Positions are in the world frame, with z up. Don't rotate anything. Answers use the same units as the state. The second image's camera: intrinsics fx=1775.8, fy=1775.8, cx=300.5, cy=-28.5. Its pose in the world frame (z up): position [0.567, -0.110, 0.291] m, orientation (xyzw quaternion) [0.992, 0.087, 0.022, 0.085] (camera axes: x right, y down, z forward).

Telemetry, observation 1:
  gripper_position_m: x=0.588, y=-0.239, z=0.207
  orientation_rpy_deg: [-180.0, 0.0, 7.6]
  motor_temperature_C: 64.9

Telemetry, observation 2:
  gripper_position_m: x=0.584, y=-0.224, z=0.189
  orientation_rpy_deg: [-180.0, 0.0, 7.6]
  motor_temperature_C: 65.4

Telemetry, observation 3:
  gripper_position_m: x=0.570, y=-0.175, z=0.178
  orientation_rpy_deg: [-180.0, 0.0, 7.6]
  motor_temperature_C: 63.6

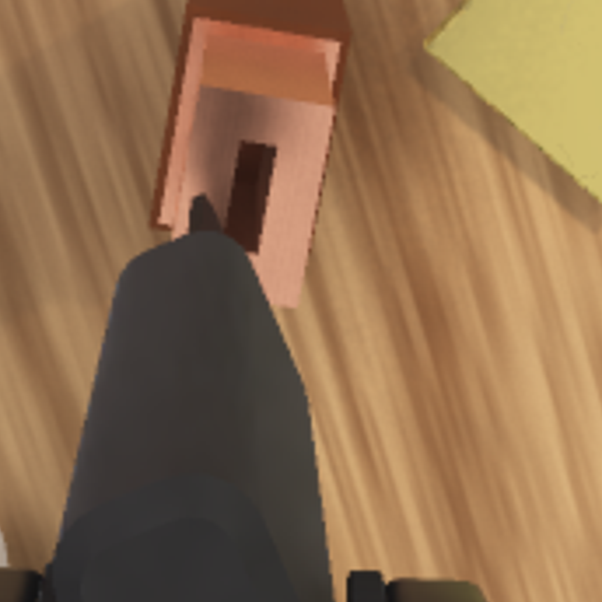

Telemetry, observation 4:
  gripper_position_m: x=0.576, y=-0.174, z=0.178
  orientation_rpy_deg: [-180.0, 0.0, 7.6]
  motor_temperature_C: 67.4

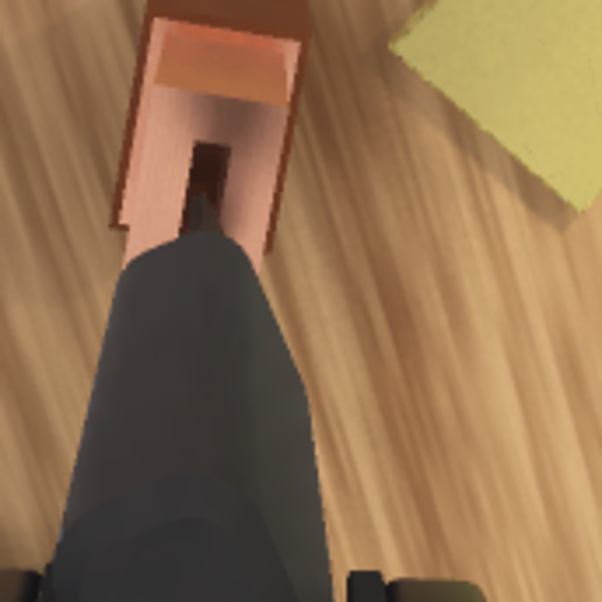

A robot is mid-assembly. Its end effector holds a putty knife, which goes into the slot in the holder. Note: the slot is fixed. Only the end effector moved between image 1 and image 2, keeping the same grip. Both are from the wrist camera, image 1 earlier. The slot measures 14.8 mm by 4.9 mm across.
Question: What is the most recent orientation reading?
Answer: [-180.0, 0.0, 7.6]
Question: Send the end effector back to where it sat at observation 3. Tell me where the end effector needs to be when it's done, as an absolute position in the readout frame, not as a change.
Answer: x=0.570, y=-0.175, z=0.178
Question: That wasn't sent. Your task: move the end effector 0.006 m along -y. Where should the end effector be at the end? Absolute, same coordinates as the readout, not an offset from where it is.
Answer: x=0.576, y=-0.180, z=0.178
